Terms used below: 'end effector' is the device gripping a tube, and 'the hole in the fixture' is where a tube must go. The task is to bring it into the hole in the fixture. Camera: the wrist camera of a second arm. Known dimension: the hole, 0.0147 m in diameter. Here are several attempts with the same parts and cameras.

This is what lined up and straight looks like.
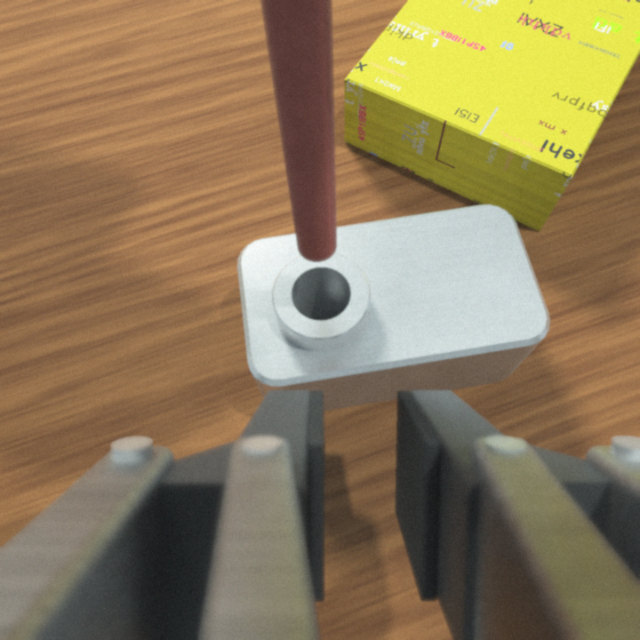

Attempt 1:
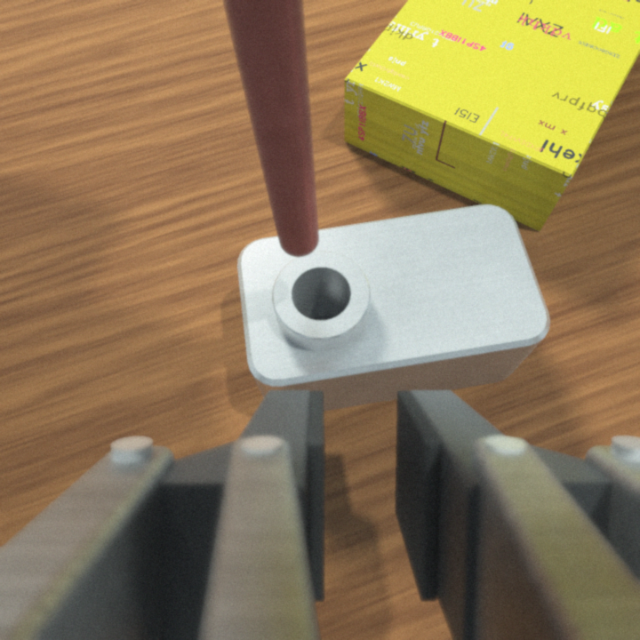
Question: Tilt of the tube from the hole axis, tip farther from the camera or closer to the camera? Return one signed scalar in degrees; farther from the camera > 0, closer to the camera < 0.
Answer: 6
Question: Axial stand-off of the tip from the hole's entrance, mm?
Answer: 24.8 mm

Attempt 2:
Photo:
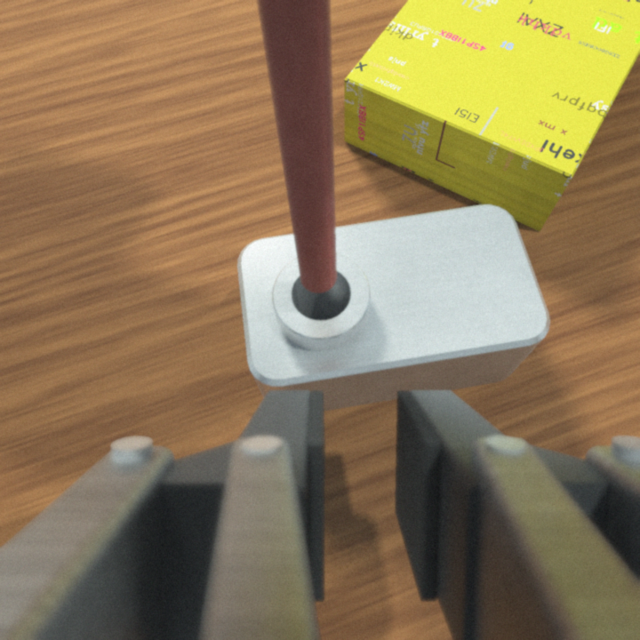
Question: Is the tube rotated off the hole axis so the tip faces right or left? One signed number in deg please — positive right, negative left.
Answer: 0
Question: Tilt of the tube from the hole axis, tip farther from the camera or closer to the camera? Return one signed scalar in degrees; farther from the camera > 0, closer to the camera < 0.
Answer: 0
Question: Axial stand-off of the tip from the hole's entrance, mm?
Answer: 11.0 mm

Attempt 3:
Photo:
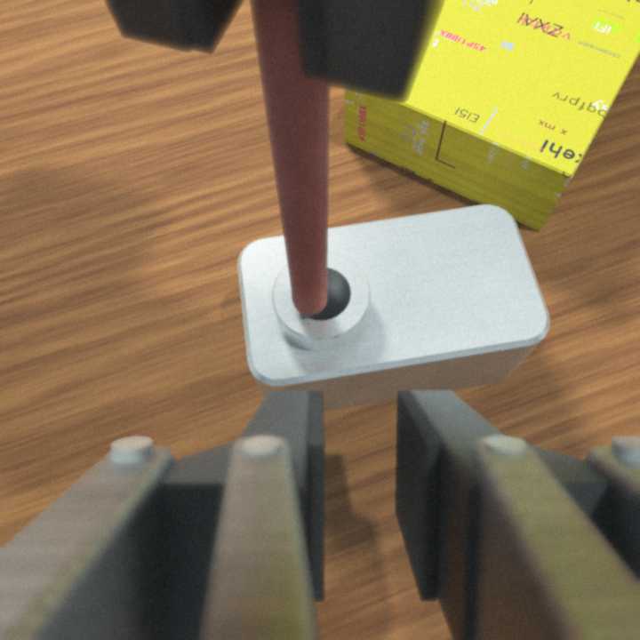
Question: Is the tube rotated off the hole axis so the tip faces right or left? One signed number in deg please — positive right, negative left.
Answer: -1
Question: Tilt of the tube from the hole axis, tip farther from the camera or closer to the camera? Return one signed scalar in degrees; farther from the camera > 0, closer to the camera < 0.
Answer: 3
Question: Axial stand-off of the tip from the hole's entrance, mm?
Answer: 2.5 mm

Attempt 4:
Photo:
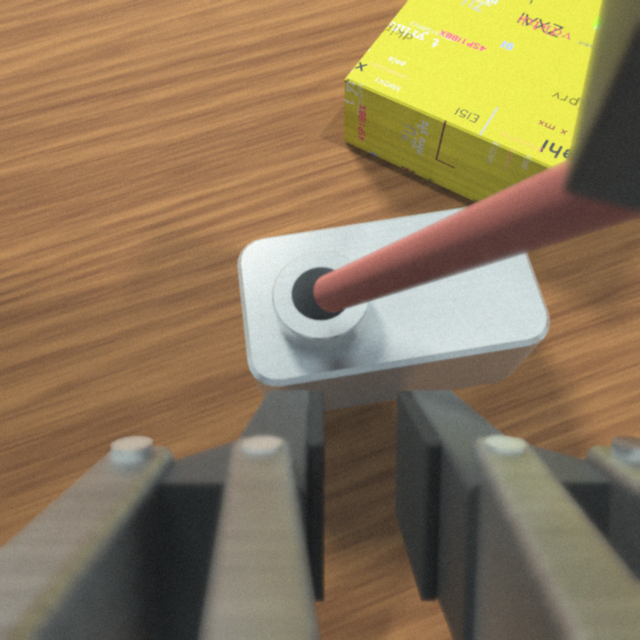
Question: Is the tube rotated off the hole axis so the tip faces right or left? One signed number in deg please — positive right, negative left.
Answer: -25
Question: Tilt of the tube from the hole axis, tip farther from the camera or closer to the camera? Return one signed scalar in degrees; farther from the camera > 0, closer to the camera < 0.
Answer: 18
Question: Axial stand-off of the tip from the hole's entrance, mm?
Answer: 15.3 mm

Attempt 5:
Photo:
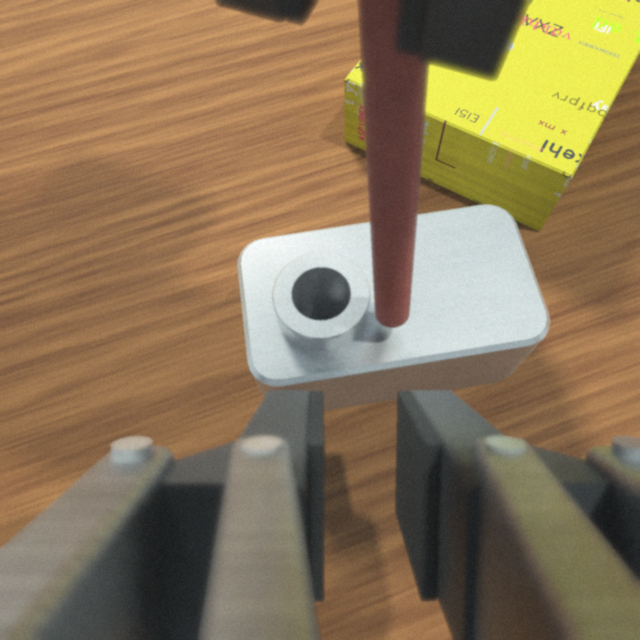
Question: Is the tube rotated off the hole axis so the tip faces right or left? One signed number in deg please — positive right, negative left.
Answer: 4
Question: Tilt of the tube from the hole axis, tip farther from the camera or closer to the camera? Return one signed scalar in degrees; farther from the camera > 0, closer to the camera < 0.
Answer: -1
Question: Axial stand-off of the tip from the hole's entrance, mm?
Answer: 1.9 mm

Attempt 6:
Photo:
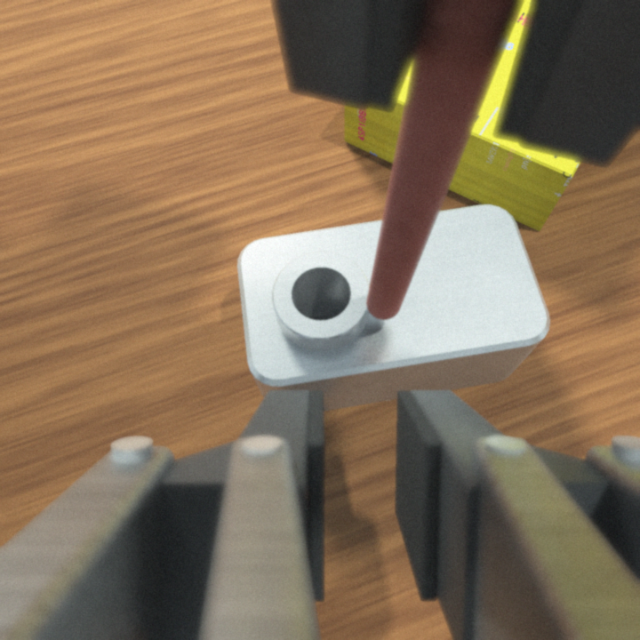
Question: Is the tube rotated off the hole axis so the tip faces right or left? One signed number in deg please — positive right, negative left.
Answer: -1
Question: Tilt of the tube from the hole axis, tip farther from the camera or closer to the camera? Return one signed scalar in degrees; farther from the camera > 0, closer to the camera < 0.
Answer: 7
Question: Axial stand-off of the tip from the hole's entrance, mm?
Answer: 2.3 mm

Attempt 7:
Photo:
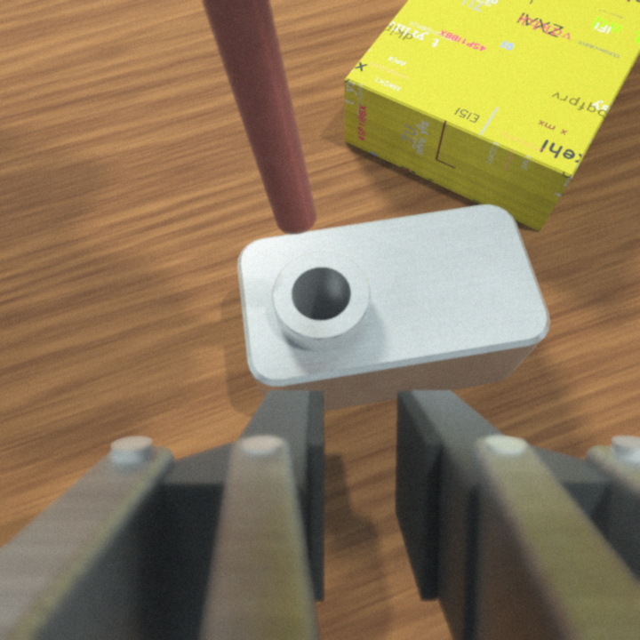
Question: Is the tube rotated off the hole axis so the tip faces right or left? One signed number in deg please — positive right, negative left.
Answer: 5
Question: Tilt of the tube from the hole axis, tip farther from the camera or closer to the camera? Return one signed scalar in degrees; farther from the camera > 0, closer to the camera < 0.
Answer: -3
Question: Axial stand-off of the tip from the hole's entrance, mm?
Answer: 28.2 mm
